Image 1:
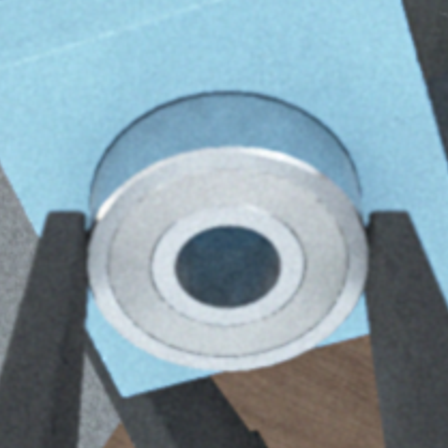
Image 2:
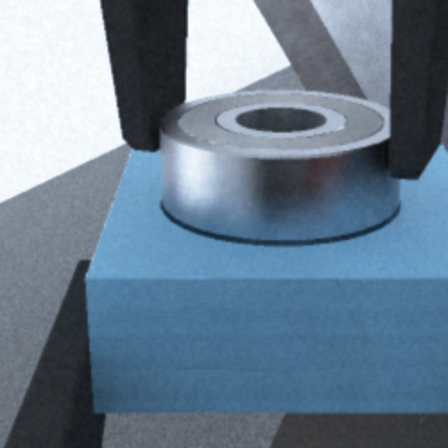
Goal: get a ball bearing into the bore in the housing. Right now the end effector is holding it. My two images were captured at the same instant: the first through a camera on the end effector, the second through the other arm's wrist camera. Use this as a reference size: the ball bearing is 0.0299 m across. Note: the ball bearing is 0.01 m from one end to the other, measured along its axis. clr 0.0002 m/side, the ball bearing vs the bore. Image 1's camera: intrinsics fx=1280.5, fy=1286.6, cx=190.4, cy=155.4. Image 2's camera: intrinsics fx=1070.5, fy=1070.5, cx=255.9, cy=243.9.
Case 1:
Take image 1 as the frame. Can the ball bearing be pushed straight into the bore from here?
Yes. It's lined up and straight, so guide it straight in.
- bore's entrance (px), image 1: (225, 206)
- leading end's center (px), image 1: (225, 210)
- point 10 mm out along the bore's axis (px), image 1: (227, 263)
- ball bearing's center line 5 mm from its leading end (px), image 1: (226, 238)
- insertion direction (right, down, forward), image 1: [-0.01, -0.56, 0.83]
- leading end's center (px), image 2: (280, 196)
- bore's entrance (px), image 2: (280, 200)
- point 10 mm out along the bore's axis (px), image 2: (281, 124)
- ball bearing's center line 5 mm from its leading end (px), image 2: (280, 158)
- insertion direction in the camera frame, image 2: [0.00, 0.93, 0.38]
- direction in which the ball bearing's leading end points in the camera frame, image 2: [0.00, 0.93, 0.38]
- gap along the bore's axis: 1 mm
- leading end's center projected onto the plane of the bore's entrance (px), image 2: (280, 200)
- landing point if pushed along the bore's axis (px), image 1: (225, 206)
